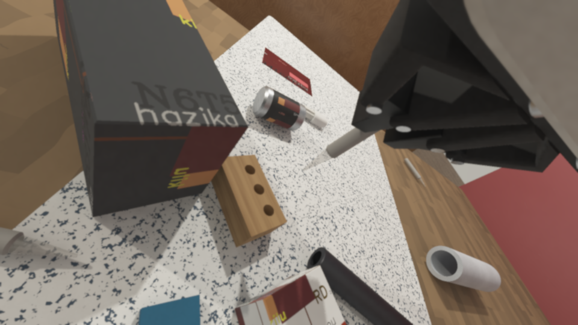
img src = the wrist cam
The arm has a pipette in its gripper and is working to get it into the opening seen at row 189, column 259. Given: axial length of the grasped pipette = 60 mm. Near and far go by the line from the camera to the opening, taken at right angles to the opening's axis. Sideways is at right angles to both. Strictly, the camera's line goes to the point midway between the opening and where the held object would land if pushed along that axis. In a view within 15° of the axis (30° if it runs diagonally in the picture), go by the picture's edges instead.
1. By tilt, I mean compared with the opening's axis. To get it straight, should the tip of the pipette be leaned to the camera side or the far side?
Lean it 14.6° to the far side.

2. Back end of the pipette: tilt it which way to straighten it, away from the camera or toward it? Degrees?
Toward the camera, 14.6°

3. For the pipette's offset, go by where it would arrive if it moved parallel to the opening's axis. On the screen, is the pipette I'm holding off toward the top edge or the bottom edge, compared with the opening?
bottom

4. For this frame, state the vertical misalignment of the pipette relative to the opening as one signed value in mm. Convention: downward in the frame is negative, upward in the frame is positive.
-8.8 mm

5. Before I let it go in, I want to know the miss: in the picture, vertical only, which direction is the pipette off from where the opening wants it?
Down

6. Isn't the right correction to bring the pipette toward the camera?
Yes
